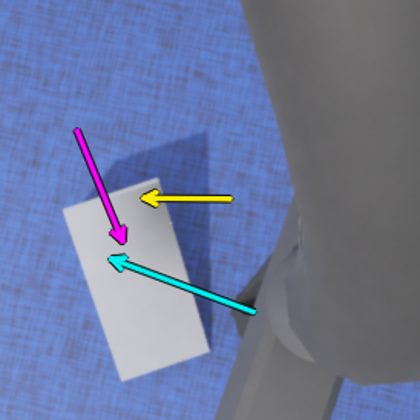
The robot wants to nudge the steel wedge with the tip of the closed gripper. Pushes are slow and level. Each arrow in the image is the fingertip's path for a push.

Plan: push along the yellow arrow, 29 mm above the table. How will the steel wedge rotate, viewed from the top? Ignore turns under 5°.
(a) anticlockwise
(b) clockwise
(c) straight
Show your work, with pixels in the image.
The push goes from (230, 198) to (144, 198).
In the image, it goes mostly left.
The center of mass is at (130, 260).
The push's line passes above the center of mass.
Pushing left, above the center of mass, turns it counterclockwise.
Answer: a
